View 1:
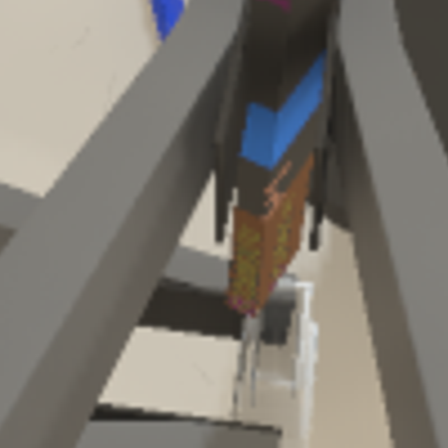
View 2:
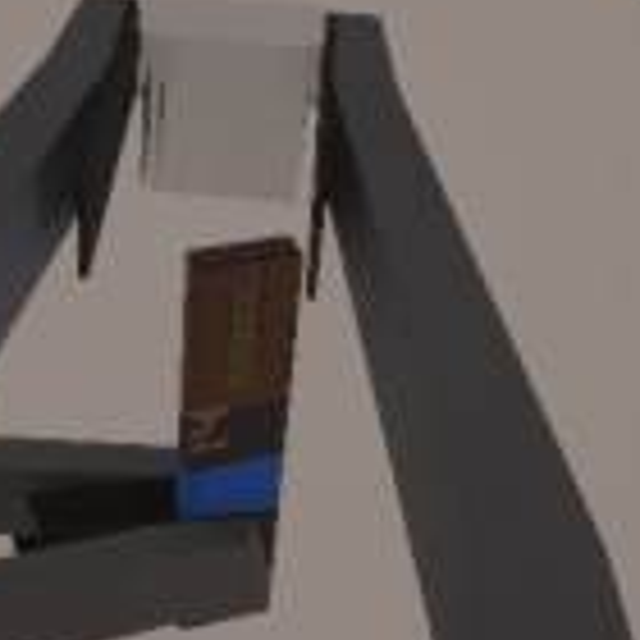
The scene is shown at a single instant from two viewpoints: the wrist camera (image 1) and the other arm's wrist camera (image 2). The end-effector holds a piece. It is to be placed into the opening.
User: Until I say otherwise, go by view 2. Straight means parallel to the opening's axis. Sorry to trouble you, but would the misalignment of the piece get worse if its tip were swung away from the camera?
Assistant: No
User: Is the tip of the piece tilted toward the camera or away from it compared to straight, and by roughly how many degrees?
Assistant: Toward the camera, 4°
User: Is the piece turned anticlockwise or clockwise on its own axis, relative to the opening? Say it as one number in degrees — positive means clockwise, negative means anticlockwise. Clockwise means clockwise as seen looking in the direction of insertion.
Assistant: 23
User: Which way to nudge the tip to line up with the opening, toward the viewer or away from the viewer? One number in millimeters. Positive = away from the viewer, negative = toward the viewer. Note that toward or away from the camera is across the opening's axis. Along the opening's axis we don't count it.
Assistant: 3
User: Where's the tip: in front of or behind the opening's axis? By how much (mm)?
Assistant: 3 mm in front
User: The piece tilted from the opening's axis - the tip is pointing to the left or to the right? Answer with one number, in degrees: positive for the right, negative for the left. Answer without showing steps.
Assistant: 0
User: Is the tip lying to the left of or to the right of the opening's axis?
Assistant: right
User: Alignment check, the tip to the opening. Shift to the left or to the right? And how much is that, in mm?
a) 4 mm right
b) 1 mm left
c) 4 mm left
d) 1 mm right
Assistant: c
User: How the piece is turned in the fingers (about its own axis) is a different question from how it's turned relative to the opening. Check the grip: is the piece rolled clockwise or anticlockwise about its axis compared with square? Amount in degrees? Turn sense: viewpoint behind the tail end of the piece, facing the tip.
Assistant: 23° clockwise
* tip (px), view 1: (263, 277)
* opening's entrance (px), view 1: (276, 331)
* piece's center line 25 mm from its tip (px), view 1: (274, 186)
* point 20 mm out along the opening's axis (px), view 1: (278, 264)
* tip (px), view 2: (245, 251)
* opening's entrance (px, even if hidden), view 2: (221, 178)
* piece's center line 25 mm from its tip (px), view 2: (236, 383)
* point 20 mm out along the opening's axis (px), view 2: (214, 296)
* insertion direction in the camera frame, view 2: [0.05, -0.85, -0.53]
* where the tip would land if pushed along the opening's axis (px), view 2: (249, 190)
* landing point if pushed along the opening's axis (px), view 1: (263, 309)
